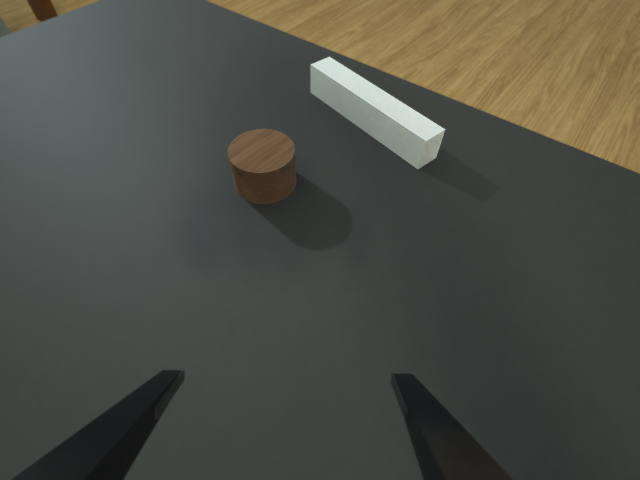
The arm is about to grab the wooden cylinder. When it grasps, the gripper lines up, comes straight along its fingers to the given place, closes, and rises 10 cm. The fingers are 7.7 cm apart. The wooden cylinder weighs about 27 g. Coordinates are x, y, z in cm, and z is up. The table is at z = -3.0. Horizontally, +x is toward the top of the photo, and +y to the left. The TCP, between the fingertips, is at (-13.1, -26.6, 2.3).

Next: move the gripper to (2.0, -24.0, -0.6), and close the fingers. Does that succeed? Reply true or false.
true
